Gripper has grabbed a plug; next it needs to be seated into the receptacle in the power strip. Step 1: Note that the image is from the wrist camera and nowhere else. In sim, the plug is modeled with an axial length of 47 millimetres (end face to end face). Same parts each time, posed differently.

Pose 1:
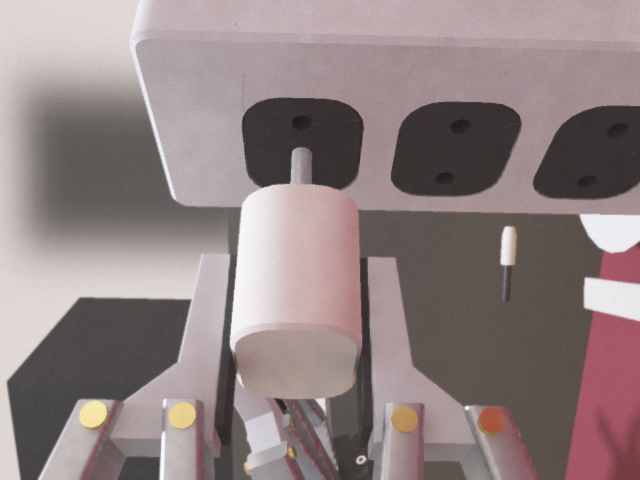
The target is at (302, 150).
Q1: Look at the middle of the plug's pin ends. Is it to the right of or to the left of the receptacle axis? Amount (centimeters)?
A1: 0.0 cm
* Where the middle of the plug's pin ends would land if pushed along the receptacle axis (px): (302, 150)
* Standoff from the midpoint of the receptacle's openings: 0.9 cm

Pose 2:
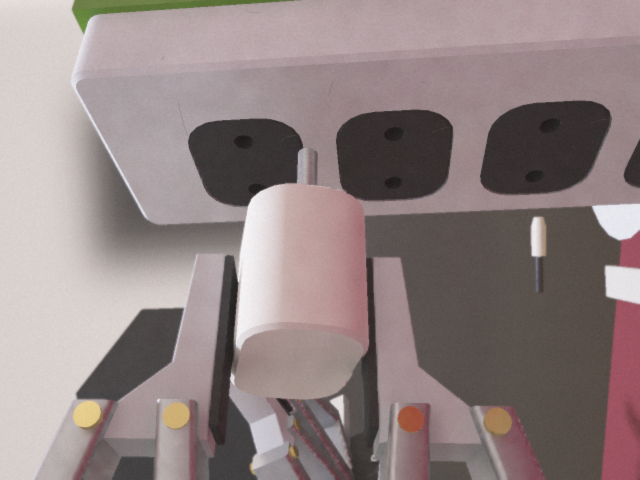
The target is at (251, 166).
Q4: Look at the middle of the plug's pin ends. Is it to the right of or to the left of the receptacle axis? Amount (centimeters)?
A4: 1.2 cm right
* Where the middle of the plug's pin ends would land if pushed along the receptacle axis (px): (302, 142)
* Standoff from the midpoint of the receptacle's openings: 1.1 cm

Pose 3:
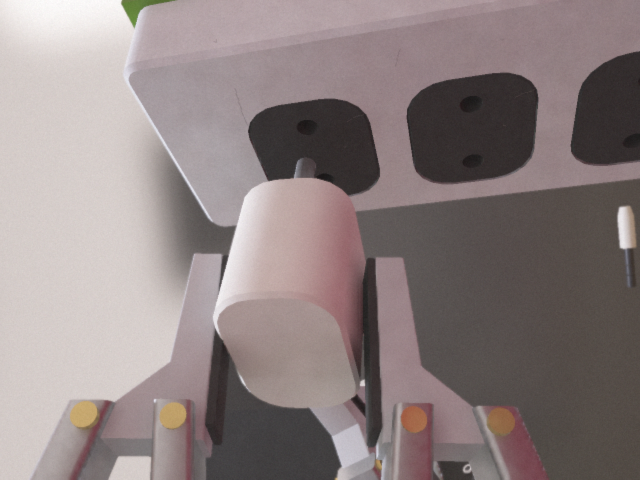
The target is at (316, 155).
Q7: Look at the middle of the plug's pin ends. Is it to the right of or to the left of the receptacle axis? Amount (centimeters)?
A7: 0.0 cm
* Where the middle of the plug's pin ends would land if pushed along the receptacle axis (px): (315, 171)
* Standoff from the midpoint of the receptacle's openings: 0.7 cm

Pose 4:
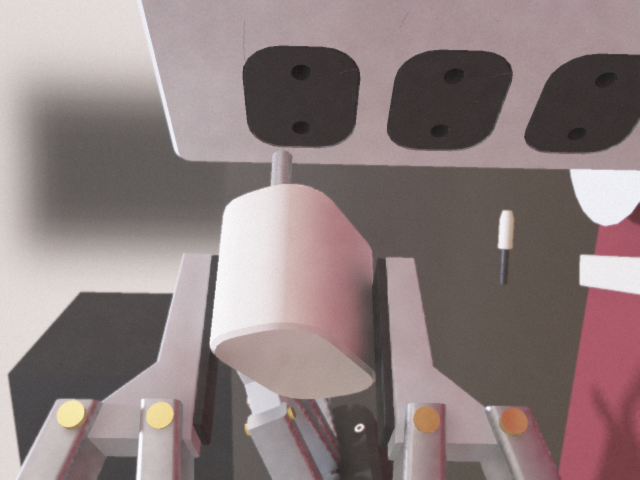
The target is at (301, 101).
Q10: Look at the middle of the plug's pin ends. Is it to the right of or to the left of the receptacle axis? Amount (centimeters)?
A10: 0.1 cm right
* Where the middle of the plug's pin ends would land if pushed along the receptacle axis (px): (304, 108)
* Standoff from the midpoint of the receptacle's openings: 2.2 cm

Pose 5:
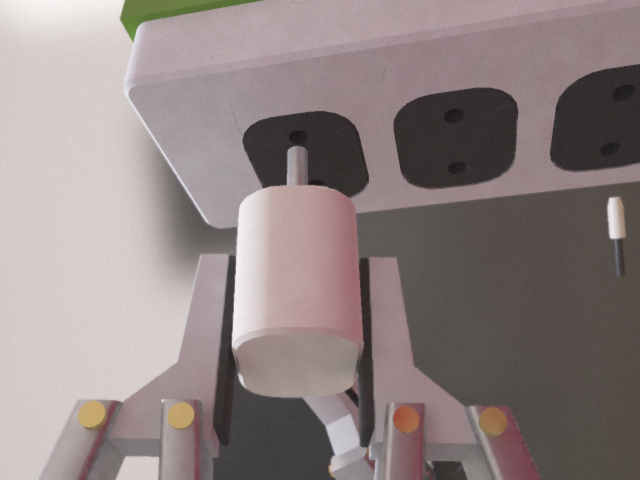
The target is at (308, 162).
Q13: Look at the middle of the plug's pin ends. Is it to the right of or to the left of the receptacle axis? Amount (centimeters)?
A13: 0.2 cm left
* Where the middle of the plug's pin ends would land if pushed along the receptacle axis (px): (298, 144)
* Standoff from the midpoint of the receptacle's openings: 1.0 cm

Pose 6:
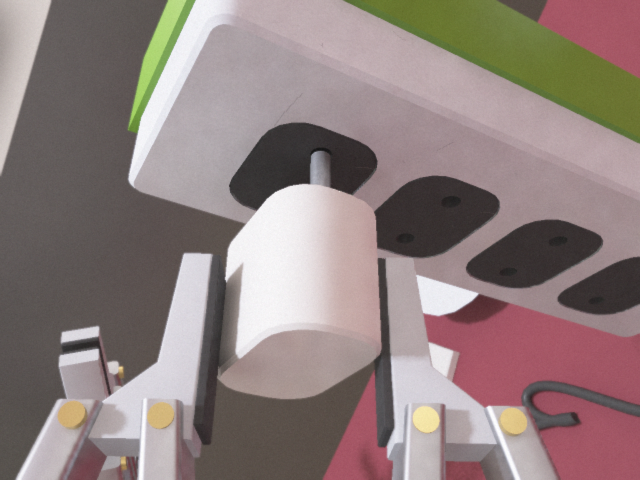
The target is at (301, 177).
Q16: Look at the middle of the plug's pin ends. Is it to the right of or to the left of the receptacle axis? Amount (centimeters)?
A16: 0.0 cm
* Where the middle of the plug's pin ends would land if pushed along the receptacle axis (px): (300, 178)
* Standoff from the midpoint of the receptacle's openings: 0.0 cm
